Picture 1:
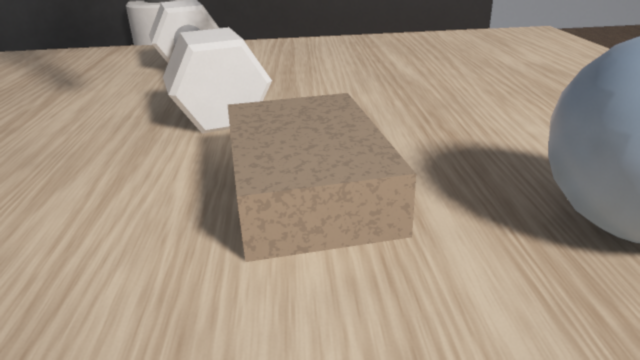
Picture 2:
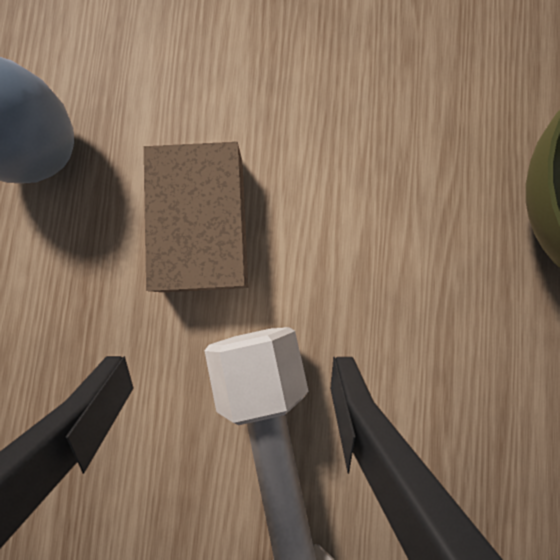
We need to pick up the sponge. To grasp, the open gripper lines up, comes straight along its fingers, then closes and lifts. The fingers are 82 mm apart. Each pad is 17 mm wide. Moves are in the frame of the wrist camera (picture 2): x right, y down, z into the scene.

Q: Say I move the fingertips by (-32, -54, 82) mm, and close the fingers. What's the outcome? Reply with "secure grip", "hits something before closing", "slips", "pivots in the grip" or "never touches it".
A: secure grip

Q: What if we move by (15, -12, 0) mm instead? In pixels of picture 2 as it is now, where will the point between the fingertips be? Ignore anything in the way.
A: (268, 343)

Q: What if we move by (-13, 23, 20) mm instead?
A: (211, 407)

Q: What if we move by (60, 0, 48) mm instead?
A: (351, 346)

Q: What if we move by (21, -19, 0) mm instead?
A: (283, 325)

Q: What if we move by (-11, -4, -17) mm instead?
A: (191, 375)

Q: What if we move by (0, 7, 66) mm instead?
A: (248, 350)

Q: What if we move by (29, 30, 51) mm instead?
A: (296, 397)

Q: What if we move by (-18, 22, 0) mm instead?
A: (186, 427)
